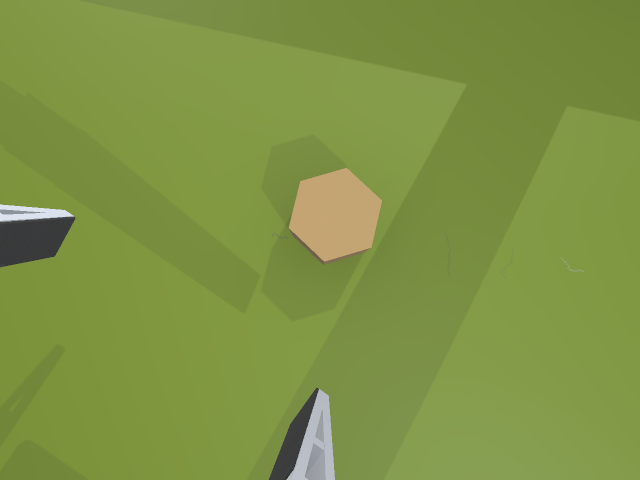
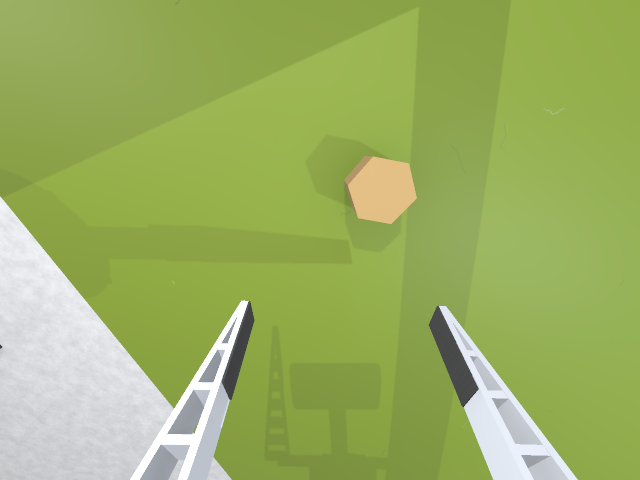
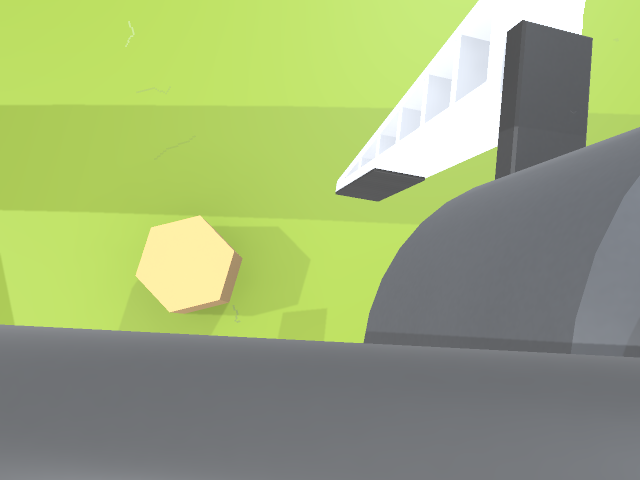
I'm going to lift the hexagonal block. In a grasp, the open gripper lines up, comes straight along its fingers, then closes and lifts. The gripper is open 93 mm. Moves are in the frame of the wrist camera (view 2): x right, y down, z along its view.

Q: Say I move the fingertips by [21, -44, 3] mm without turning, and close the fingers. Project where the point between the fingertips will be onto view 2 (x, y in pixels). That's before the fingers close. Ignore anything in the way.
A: [381, 228]

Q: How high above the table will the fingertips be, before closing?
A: 30 mm

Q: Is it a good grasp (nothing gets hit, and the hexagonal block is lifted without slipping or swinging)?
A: No
